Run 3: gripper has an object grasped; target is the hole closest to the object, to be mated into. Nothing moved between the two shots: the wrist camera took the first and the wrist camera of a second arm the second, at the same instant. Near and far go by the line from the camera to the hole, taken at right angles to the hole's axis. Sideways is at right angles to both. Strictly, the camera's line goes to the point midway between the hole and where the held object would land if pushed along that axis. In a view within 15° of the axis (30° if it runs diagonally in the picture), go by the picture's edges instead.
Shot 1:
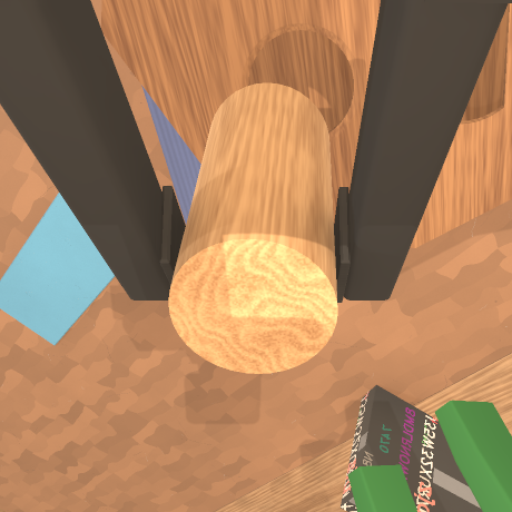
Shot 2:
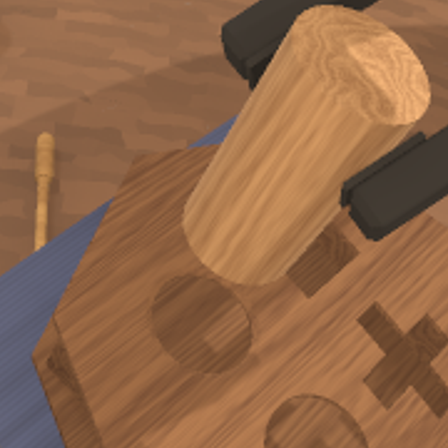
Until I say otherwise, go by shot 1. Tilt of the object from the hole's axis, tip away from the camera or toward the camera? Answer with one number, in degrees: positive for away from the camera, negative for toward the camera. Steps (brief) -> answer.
If it were straight, the object would be seen about 23° from end-on
It's seen about 25° from end-on
Its back end leans 25 - 23 = 2° away from the camera, so its tip points toward the camera
Answer: -2

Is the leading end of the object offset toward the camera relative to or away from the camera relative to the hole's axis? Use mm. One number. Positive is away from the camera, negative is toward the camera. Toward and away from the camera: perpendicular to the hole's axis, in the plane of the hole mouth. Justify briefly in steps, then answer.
Shot 1: tip at [269, 145], hole at [301, 90]
Shot 2: tip at [240, 231], hole at [204, 321]
Let g be the gap along the axis, d the offset away from shot 1's camera, and s the offset to the right in shot 1
s ≈ -8.2 mm
In shot 1 it looks 11.9 mm out along the axis: 0.32 g + 0.94 d + 0.06 s = 11.9
In shot 2 it looks 22.4 mm out along the axis: 0.56 g - 0.79 d - 0.24 s = 22.4
Solving: g = 37.2 mm, d = 0.5 mm
Answer: +0.5

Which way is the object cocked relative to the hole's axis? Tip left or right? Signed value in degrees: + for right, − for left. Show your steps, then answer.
Tip at [269, 145]
50 mm back along its center line: [258, 262]
If it were straight, that would be at [264, 256]
The difference has a component of 6.2 px left
At about 5.29 px/mm, that's 6.2 / 5.29 = 1.2 mm
Its back end leans asin(1.2 / 50) = 1° that way, so its tip points right
Answer: +1

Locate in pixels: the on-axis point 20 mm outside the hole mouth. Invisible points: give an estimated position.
[302, 117]

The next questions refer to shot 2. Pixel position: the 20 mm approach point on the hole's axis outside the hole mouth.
[233, 289]

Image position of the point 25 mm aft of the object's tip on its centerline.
[280, 176]

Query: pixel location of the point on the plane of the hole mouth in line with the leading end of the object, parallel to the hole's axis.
[186, 297]

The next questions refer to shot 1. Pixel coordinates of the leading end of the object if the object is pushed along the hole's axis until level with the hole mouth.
[272, 91]
